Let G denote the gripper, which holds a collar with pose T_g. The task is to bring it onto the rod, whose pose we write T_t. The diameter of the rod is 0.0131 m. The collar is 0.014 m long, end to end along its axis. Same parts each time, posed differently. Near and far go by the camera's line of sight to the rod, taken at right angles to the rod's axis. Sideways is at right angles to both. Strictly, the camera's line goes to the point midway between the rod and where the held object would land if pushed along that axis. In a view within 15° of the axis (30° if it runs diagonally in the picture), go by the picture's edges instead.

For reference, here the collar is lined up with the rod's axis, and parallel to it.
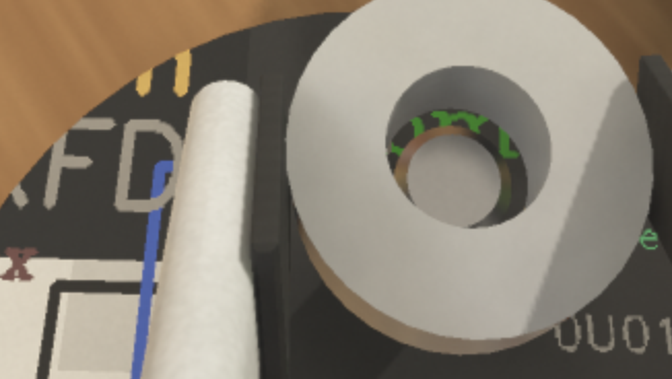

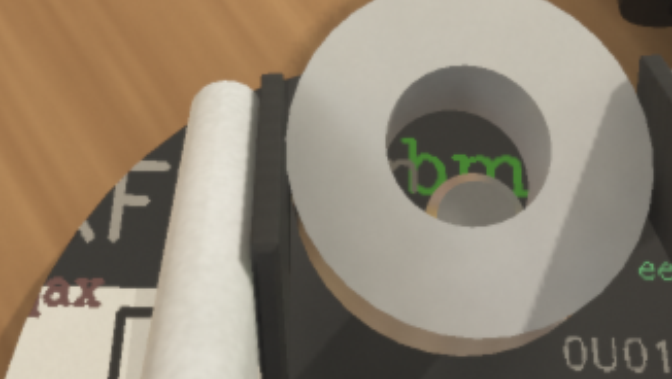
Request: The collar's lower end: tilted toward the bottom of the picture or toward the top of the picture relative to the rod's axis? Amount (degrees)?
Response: 0 degrees
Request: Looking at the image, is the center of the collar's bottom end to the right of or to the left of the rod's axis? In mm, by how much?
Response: Left, 5 mm
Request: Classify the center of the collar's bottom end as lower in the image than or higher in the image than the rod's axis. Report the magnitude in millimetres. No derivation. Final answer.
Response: 0 mm
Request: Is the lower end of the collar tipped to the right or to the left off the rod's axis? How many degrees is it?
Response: 0 degrees
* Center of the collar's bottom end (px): [454, 180]
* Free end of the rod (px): [477, 221]
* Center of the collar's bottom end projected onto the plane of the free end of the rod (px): [438, 222]

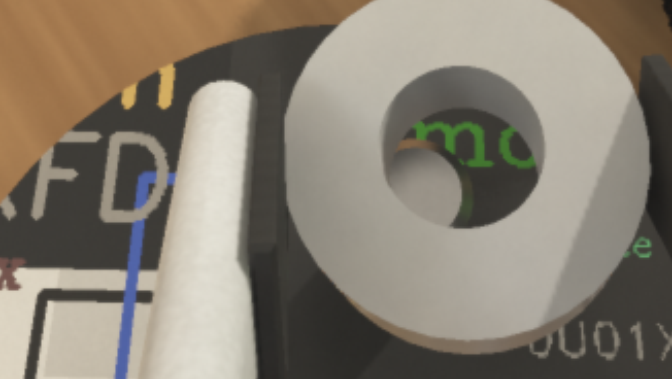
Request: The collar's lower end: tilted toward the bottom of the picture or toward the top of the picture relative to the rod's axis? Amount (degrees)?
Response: 0 degrees
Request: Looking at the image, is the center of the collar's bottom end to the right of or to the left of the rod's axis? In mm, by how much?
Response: Right, 5 mm
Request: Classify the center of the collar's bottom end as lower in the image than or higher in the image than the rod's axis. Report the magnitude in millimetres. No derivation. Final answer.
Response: 0 mm
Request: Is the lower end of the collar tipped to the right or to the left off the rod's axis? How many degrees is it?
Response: Right, 6 degrees
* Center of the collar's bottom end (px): [463, 179]
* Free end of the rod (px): [416, 192]
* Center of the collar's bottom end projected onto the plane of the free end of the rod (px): [460, 187]

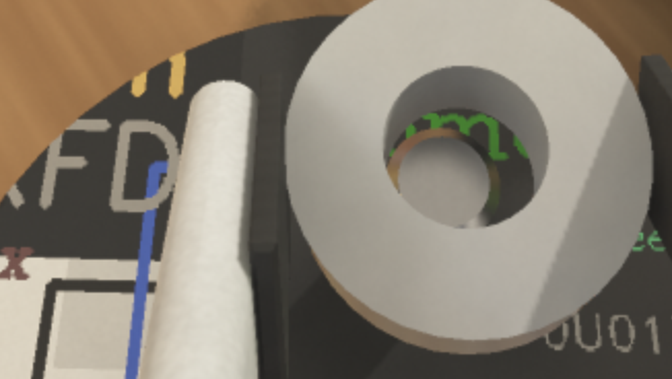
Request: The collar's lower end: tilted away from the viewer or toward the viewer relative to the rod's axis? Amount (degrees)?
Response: Away, 2 degrees
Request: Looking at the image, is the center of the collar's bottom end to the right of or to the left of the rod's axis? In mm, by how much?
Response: Right, 1 mm
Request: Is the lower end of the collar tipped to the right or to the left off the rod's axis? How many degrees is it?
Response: Right, 4 degrees
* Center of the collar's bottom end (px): [459, 179]
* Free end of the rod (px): [443, 181]
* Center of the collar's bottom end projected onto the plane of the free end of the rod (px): [456, 184]

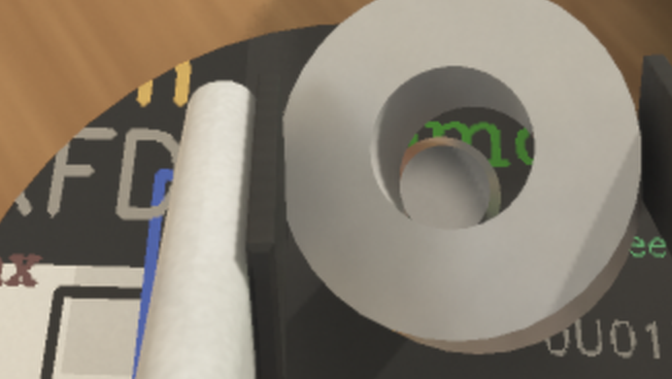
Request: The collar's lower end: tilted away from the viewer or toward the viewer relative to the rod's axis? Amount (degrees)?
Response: Away, 7 degrees
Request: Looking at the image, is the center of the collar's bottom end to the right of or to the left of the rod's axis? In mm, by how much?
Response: Right, 2 mm
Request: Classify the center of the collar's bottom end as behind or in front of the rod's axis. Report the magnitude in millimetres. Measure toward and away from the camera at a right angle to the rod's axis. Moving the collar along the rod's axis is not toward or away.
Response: Behind, 1 mm
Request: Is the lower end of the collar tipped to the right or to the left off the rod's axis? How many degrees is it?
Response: Right, 13 degrees
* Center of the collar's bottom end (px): [471, 178]
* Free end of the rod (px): [444, 189]
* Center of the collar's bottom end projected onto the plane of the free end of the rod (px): [466, 188]

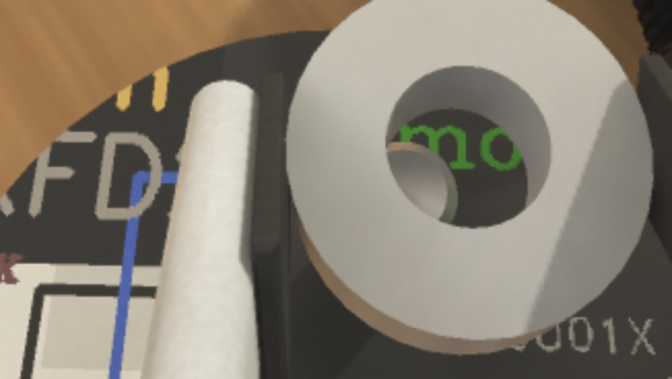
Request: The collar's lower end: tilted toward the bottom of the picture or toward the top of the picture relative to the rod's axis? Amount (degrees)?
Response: 0 degrees
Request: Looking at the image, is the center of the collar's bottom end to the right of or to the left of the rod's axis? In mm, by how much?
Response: Right, 5 mm
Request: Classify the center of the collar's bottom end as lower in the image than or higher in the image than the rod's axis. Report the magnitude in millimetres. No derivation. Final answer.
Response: Lower, 1 mm
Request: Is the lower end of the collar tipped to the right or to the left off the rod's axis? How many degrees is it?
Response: 0 degrees
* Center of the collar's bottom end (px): [454, 179]
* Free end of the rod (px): [403, 191]
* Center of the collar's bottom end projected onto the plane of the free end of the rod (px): [445, 200]
